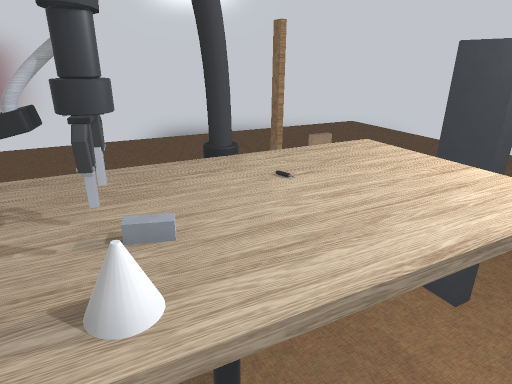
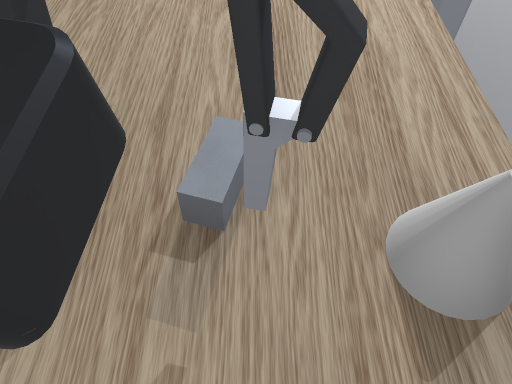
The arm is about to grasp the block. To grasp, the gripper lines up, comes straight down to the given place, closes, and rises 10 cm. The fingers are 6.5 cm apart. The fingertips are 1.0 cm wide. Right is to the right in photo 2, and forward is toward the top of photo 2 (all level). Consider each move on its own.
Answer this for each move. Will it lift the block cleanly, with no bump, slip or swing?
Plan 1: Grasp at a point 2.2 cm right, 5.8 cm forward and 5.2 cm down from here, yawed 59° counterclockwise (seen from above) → No
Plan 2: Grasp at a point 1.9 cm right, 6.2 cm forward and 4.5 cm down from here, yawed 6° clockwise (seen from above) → Yes
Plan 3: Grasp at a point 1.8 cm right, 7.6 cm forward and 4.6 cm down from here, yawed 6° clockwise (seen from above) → Yes
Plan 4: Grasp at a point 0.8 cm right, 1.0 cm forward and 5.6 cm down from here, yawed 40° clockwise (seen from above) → No
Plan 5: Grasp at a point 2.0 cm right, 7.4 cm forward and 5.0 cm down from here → Yes
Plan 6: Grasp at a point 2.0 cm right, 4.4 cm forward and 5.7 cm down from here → Yes
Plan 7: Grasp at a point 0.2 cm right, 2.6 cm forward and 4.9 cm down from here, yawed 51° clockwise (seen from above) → No
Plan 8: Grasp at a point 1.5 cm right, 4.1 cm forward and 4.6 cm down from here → Yes
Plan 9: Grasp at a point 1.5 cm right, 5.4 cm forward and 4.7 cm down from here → Yes
